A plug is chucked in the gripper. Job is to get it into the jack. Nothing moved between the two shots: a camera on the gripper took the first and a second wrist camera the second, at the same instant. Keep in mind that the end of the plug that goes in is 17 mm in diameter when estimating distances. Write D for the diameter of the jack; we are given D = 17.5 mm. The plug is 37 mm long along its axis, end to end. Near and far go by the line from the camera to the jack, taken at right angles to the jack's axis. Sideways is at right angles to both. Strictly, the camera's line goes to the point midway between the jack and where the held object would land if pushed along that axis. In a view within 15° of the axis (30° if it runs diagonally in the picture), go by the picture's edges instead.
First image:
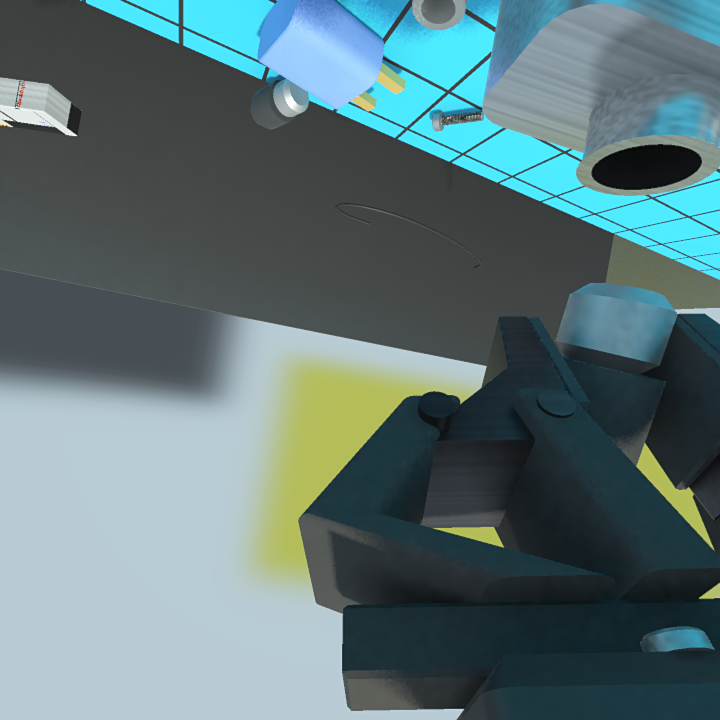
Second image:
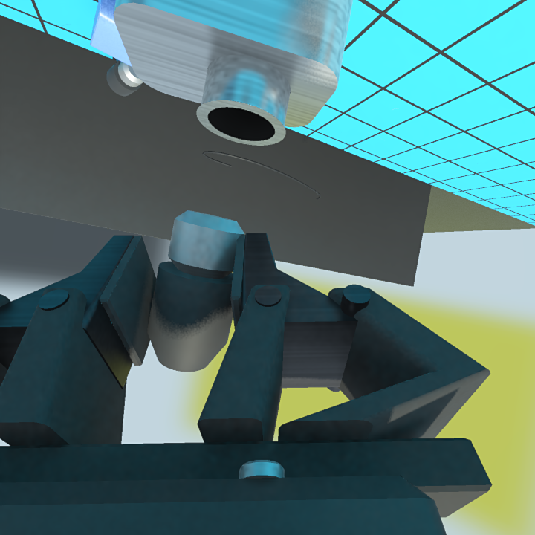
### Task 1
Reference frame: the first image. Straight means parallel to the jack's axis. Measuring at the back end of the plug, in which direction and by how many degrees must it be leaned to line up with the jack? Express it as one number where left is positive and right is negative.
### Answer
-7°
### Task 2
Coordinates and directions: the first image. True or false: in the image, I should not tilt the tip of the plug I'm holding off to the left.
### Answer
False
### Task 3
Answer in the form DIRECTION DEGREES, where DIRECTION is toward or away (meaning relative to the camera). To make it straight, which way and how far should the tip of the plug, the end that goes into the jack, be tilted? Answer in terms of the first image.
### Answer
away 6
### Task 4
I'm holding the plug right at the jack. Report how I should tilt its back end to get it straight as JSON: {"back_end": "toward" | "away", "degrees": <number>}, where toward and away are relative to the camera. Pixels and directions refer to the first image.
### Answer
{"back_end": "toward", "degrees": 6}
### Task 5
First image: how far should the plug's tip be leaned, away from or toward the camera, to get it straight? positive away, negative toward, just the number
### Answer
+6°
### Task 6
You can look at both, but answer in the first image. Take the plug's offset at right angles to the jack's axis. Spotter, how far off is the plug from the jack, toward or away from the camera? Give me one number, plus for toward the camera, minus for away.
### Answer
+5 mm
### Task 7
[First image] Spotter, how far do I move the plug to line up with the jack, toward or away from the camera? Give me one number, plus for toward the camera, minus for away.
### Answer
-5 mm
